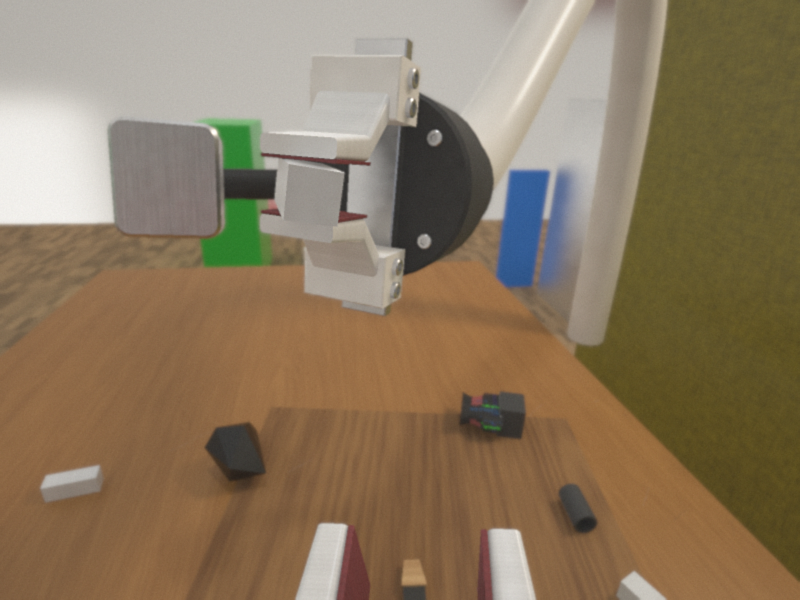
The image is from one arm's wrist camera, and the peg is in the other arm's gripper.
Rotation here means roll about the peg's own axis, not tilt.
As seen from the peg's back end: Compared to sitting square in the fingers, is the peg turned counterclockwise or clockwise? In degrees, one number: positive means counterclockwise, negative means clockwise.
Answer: 4
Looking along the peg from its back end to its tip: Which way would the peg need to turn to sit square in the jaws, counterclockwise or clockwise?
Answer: clockwise
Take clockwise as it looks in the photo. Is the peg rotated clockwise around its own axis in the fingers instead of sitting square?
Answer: yes
